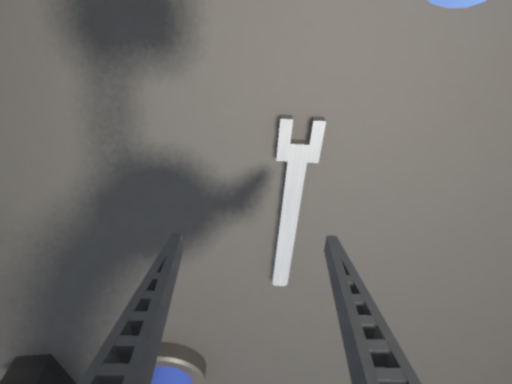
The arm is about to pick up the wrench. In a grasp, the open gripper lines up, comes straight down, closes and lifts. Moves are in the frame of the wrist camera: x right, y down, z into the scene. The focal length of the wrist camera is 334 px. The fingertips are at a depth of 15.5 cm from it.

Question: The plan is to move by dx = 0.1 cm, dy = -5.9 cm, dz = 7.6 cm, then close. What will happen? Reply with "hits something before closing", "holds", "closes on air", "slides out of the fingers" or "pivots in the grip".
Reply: hits something before closing

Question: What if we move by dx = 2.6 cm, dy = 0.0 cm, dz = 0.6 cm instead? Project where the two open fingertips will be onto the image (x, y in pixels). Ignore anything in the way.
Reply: [239, 238] and [376, 241]

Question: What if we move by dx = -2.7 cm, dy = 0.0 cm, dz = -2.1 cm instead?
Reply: [104, 248] and [268, 251]

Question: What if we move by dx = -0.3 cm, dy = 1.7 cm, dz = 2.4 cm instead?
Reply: [186, 265] and [310, 267]

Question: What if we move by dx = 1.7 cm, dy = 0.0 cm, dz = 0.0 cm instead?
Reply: [220, 240] and [362, 243]
